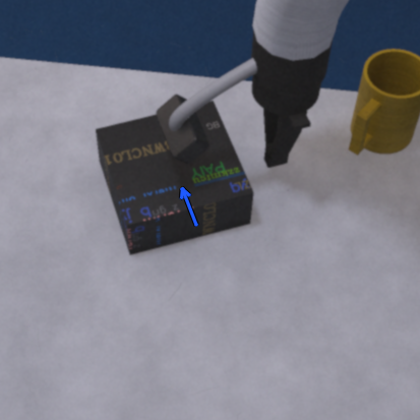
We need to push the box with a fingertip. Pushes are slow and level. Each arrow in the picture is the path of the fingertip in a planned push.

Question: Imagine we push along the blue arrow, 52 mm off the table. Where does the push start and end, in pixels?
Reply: From [196, 224] to [182, 188]

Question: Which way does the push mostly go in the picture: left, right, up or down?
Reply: up

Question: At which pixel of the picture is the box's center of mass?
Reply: [172, 176]

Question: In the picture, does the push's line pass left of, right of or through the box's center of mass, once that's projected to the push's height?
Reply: Through it

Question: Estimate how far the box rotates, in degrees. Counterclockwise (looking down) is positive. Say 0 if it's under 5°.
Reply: 0
